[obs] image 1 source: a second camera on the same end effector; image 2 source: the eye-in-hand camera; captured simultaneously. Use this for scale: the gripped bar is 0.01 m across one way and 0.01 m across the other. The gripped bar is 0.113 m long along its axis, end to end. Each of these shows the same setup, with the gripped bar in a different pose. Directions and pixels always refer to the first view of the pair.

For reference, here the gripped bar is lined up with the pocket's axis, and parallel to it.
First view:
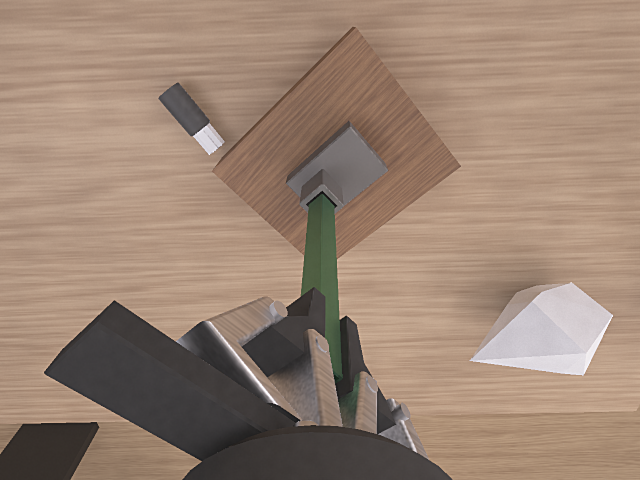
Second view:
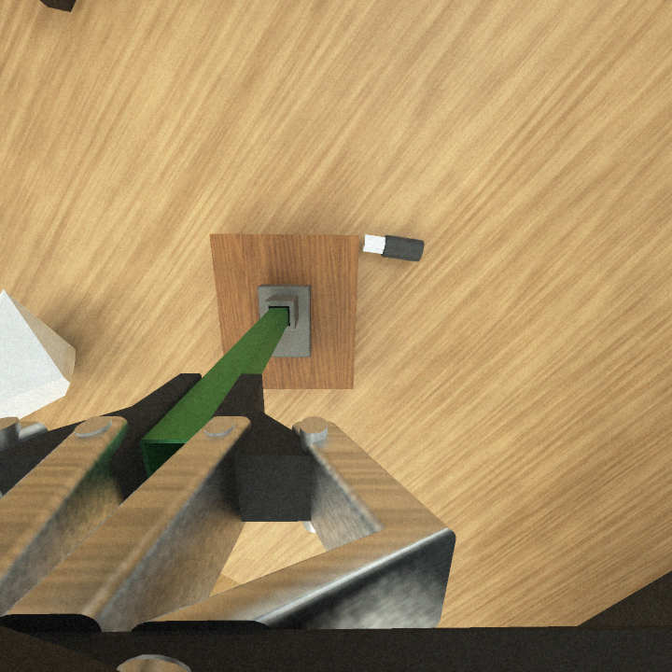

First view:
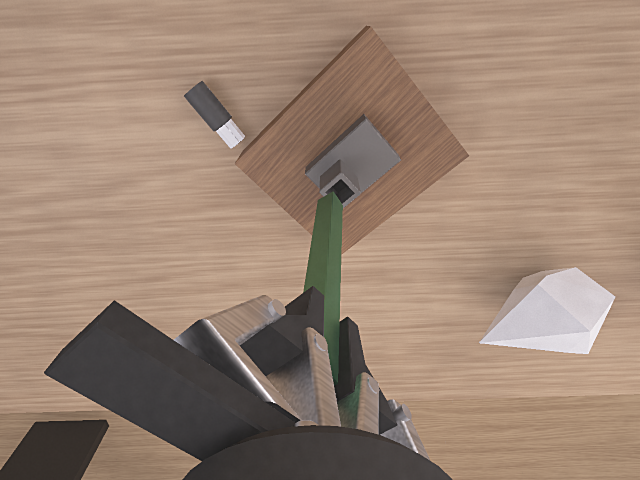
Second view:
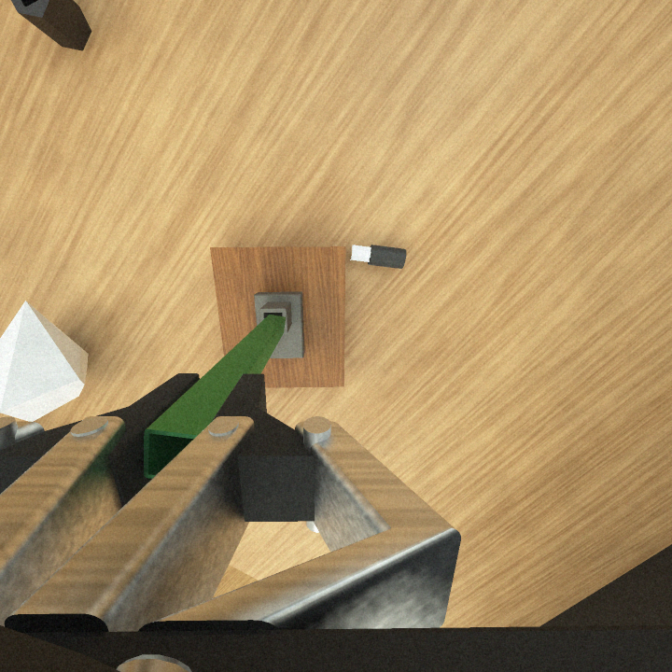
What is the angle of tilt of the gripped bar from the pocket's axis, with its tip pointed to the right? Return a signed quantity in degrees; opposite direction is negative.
3
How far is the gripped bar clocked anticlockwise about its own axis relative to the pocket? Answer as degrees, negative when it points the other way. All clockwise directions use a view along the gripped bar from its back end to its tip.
-10
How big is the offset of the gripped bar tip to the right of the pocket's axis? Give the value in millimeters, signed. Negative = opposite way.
-5.6
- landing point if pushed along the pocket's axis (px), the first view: (329, 190)
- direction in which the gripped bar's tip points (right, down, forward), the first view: [0.05, -0.51, 0.86]

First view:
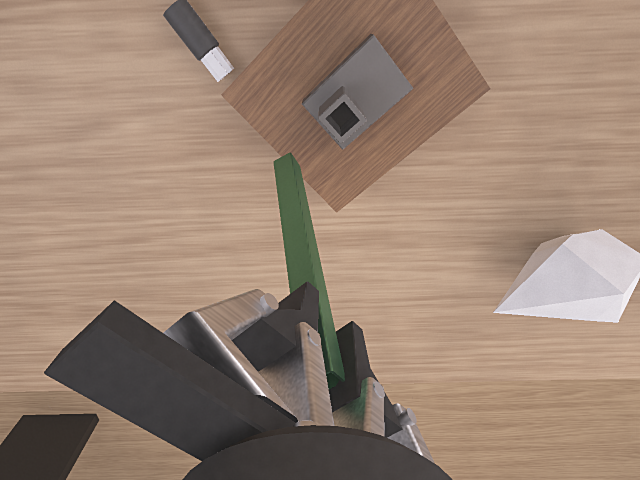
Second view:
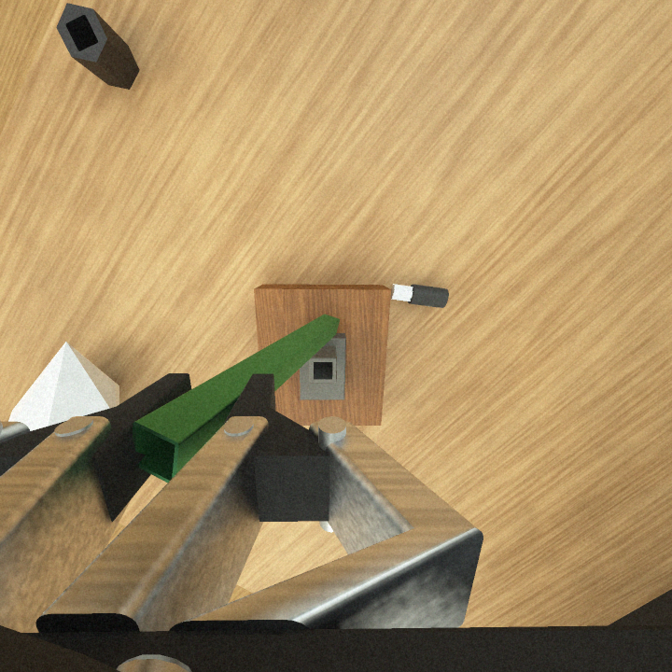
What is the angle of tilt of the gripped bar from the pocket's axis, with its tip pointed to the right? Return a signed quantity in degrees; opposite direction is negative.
-11
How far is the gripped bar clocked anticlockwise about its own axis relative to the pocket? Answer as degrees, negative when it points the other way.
-14
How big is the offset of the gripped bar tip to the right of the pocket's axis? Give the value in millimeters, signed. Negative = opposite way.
-25.0
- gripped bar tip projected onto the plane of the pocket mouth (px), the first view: (288, 158)
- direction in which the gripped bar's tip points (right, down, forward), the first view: [-0.16, -0.69, 0.71]
